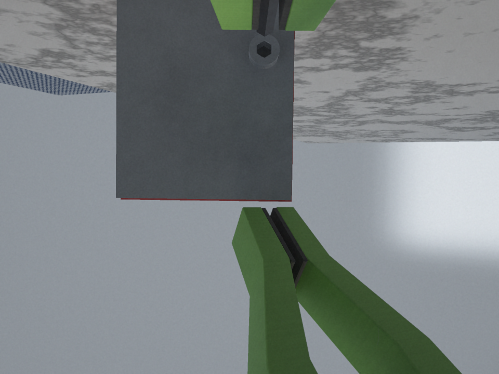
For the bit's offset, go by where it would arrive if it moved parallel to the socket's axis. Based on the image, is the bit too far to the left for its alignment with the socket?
Yes

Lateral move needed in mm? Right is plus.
0.9 mm
